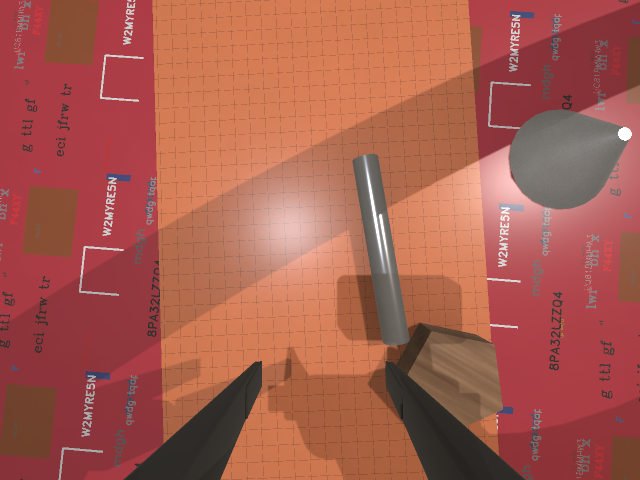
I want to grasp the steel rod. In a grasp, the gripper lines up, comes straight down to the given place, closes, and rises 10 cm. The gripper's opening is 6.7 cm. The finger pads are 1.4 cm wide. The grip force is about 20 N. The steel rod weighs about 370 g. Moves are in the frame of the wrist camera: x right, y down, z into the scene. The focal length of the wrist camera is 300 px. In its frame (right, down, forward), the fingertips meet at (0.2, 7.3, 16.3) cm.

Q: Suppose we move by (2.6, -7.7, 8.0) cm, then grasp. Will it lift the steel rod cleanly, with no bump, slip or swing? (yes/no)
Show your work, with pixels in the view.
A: Open fingertips: (313, 234) and (396, 234)
Their height above the table: 0.3 cm
Way in: clear.
The fingers overlap it by 1.8 cm from their tips.
Width at the pads: 2.3 cm
Once gripped, the pads press on it about 5° from head-on.
Weight: about 370 g
Center of mass: (380, 248), 1.2 cm horizontally from the middle of where it's gripped
The pads can hold that.
Answer: yes
